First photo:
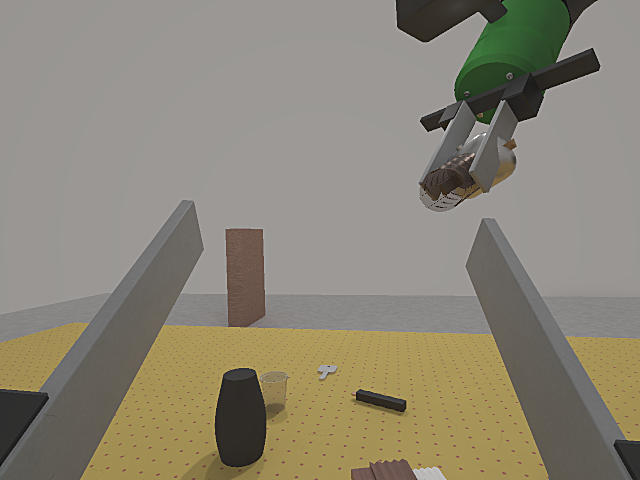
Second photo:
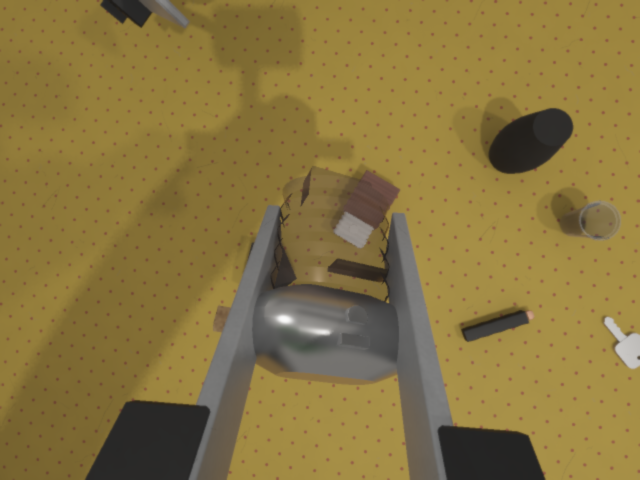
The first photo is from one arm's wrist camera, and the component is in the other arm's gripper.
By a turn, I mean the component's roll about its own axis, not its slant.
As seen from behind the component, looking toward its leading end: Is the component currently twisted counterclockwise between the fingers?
No
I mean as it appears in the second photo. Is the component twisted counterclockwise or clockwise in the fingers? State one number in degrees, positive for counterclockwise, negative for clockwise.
-20.6
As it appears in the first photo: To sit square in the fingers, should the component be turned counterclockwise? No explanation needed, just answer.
No
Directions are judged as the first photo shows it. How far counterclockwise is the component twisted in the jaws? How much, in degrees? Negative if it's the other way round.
20.6
